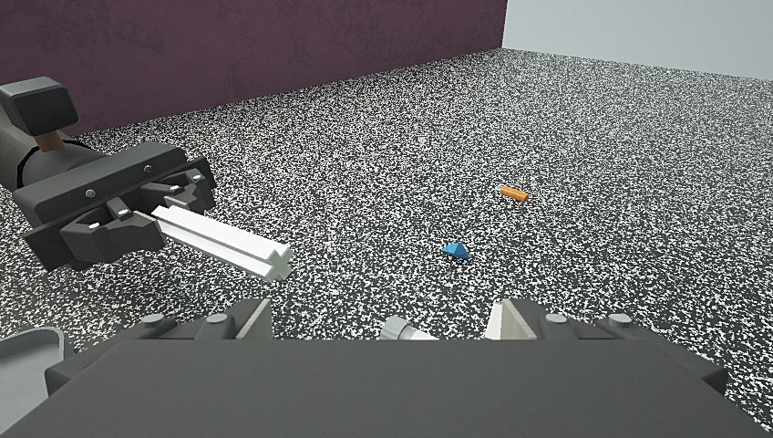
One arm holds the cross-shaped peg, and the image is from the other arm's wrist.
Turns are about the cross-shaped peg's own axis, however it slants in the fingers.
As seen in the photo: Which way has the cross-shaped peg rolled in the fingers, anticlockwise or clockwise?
Anticlockwise
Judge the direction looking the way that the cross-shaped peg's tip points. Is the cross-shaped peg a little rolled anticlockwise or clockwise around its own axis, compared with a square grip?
Clockwise
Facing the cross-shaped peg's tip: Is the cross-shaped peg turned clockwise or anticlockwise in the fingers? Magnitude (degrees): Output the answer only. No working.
Anticlockwise, 19°
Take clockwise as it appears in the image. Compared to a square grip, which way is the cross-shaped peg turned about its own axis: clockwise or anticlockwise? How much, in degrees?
Anticlockwise, 19°
